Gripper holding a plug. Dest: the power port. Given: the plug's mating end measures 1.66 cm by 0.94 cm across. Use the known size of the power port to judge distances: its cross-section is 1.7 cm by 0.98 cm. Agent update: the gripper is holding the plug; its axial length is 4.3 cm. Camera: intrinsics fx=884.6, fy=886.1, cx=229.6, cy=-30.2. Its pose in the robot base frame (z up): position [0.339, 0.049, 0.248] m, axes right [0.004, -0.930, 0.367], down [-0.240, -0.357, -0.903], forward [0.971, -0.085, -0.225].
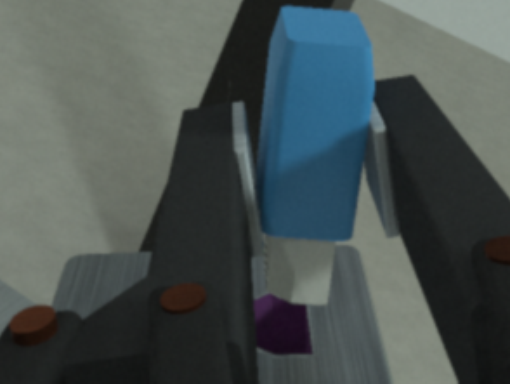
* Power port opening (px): (279,322)
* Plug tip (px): (292,272)
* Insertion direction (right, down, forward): [0.04, 0.97, 0.24]
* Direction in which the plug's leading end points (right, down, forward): [-0.09, 0.96, 0.27]
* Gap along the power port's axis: 10.2 mm
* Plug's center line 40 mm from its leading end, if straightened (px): (286,41)
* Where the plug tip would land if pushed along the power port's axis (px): (294,326)

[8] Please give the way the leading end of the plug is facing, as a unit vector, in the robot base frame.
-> [0.03, -0.28, -0.96]

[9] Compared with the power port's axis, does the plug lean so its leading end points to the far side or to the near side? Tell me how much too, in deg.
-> Far side, 1°

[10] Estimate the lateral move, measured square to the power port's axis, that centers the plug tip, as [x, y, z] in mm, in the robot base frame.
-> [1.5, 2.2, -1.0]

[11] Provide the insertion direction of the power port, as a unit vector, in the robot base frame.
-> [0.00, -0.41, -0.91]

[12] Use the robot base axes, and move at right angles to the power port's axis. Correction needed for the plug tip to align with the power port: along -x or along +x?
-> +x

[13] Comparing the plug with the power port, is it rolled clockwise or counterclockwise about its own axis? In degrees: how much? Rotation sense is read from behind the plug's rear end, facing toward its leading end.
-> Counterclockwise, 1°

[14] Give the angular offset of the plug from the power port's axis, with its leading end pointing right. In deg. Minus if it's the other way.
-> -8

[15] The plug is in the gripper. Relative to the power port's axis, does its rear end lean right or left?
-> Right

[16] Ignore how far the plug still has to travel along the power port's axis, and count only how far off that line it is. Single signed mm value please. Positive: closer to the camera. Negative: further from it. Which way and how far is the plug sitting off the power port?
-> 1.4

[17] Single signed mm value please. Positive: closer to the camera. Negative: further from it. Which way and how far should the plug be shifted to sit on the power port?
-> -1.4
